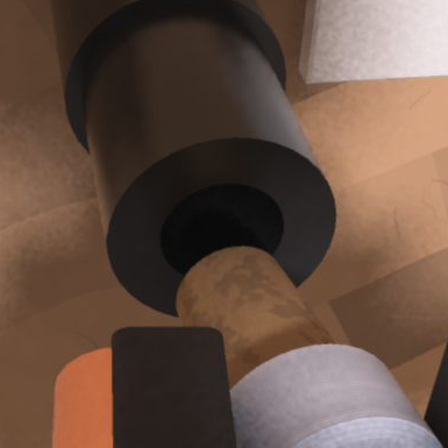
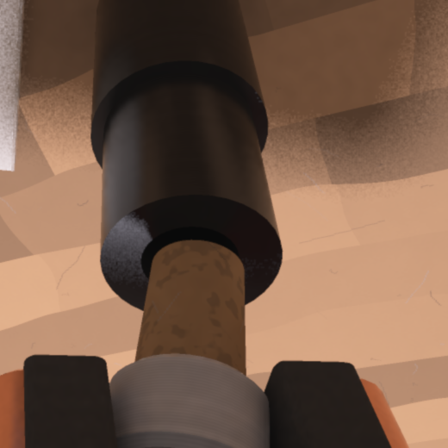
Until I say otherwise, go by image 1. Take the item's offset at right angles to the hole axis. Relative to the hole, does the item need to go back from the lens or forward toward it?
Forward toward the lens, 3 mm.
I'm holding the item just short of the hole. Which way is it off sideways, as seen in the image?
Left.
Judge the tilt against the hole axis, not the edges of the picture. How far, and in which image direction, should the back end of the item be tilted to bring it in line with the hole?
8° to the left
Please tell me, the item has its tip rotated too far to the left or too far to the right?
Too far to the left.
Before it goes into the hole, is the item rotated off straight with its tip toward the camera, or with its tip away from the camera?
It's rotated with its tip away from the camera.
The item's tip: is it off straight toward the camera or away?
Away, by 3°.
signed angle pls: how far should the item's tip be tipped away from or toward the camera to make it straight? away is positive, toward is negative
-3°
